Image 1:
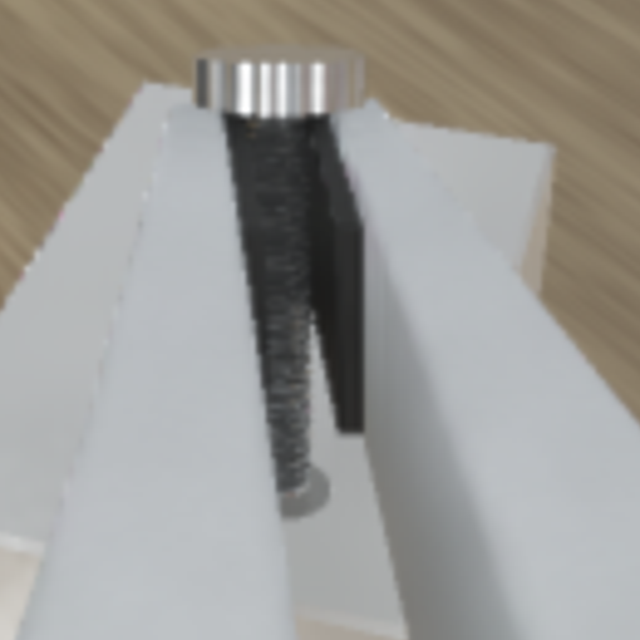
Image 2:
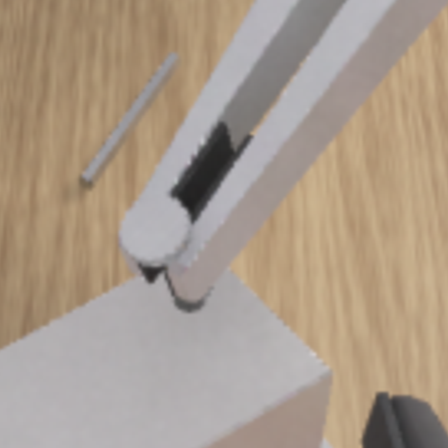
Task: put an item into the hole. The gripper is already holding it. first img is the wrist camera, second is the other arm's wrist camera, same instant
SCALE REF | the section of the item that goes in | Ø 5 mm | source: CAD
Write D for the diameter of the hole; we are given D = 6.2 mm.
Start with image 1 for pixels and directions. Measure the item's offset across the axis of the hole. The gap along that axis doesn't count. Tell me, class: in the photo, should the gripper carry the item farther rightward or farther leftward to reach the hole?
It should carry it farther rightward.
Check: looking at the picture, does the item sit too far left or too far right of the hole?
Too far left
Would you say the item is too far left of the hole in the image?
Yes
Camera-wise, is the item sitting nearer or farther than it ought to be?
nearer
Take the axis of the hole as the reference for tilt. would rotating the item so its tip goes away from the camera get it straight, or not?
yes
